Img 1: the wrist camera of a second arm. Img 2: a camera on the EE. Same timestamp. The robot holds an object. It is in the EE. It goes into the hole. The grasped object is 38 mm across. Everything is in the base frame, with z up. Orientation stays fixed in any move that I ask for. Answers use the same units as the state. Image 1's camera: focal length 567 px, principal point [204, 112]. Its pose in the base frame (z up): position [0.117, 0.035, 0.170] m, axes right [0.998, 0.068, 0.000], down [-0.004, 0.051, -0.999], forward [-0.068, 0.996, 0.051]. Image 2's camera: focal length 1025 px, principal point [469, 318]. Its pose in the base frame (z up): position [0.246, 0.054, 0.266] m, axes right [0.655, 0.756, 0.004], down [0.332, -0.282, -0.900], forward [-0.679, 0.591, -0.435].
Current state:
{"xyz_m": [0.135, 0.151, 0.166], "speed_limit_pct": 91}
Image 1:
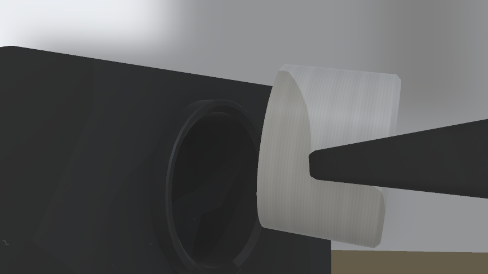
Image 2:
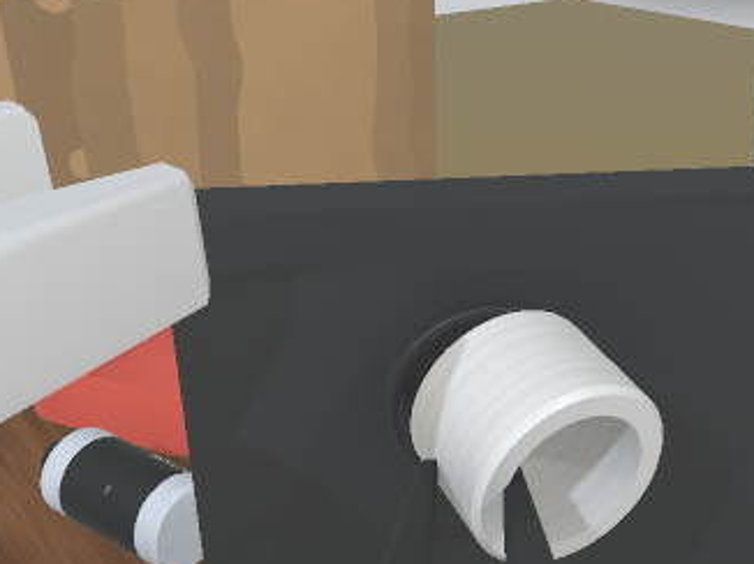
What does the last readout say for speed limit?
91%
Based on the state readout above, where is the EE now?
[0.135, 0.151, 0.166]
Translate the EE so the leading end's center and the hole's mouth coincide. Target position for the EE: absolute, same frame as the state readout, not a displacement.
[0.123, 0.160, 0.155]
